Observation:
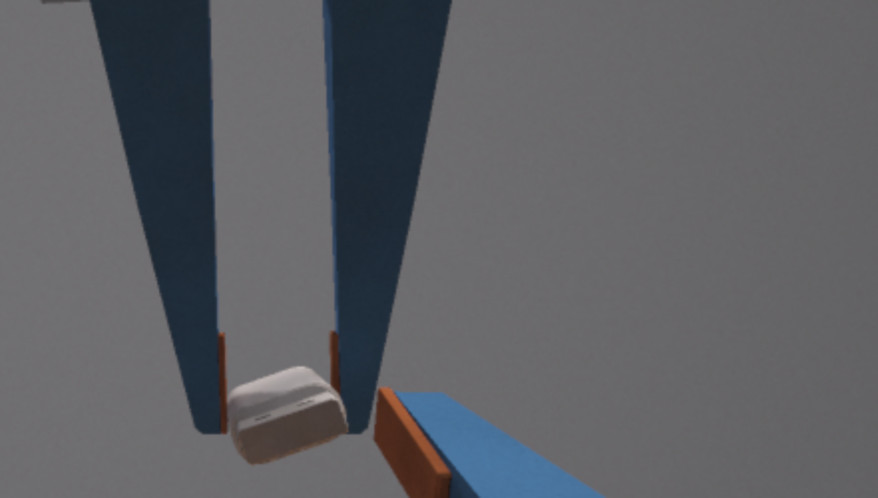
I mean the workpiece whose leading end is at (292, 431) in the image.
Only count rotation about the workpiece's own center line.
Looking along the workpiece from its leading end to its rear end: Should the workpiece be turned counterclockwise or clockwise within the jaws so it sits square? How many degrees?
clockwise, 19°
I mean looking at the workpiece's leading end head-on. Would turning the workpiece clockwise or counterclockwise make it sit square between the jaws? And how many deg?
clockwise, 19°
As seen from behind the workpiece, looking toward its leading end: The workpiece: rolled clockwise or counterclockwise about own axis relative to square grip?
clockwise
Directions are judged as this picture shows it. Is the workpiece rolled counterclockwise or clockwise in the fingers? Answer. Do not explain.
counterclockwise
